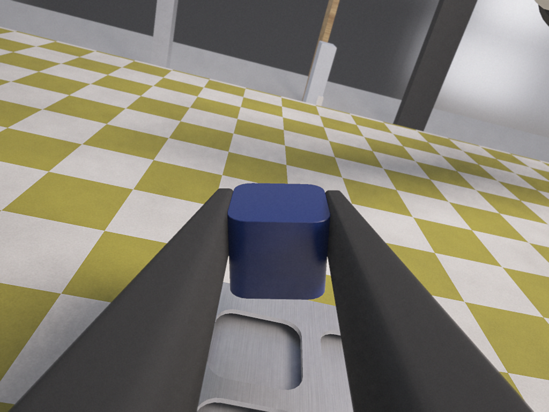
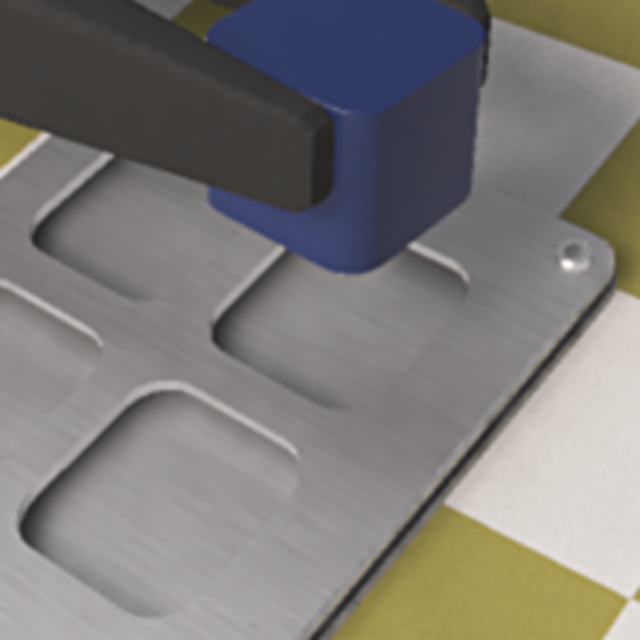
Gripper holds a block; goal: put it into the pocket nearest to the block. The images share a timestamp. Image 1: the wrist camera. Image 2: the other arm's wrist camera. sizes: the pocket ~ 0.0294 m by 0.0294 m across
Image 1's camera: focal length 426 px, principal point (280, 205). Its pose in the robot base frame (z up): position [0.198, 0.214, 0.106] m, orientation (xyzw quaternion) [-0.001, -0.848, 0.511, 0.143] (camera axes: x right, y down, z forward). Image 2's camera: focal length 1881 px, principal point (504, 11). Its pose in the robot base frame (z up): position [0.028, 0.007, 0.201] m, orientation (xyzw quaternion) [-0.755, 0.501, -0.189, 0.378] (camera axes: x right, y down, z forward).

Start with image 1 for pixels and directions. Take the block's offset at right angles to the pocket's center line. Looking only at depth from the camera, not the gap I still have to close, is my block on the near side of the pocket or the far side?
It's on the far side.

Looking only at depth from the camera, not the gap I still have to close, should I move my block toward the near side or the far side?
Toward the near side.

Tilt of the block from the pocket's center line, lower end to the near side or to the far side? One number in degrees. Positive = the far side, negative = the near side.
-1

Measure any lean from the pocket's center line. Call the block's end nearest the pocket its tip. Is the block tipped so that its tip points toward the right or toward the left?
Its tip points toward the right.

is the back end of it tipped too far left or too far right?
left
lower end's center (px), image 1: (277, 272)
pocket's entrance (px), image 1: (257, 345)
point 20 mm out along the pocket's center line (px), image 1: (272, 297)
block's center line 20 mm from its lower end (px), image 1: (278, 212)
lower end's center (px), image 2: (340, 190)
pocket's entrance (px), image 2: (339, 305)
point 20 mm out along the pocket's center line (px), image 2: (316, 203)
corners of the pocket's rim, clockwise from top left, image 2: (188, 333), (325, 199), (487, 277), (354, 425)
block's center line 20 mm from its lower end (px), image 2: (345, 58)
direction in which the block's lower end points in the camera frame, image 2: [-0.08, 0.85, 0.52]
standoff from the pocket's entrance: 25.4 mm
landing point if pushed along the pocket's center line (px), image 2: (368, 321)
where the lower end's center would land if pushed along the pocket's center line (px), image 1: (259, 334)

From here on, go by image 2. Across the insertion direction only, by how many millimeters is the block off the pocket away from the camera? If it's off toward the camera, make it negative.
-4.1 mm

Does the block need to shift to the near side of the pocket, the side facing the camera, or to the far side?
far

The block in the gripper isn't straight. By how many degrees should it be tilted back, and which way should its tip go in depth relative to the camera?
7°, tip away from the camera

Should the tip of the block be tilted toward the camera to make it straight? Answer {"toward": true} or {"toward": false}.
{"toward": false}
